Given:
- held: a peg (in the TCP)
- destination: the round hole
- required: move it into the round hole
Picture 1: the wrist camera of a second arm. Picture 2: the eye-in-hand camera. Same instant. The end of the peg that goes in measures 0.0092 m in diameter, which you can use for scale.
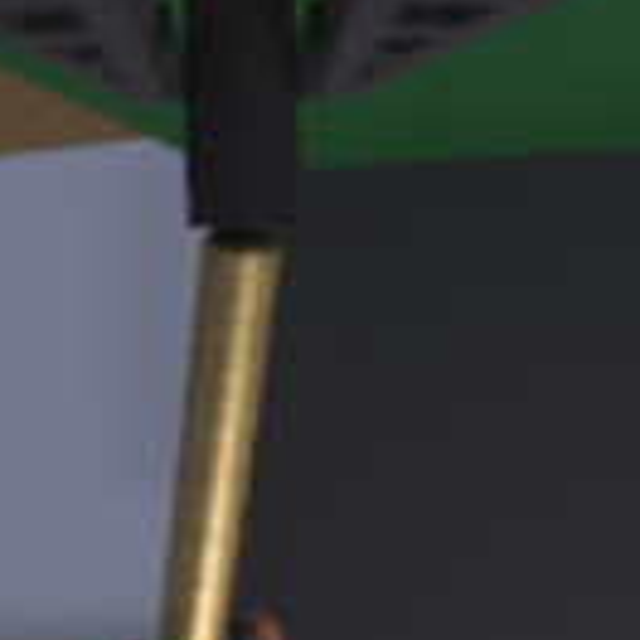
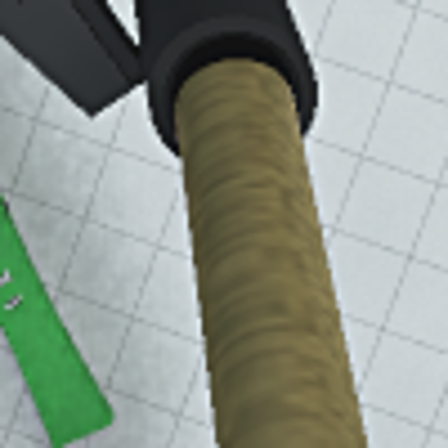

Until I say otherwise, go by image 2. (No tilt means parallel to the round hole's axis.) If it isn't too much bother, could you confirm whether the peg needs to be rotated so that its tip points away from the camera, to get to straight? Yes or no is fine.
Yes

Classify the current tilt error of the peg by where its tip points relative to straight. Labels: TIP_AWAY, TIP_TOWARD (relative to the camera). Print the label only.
TIP_TOWARD

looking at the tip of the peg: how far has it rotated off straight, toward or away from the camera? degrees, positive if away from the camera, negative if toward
-15°
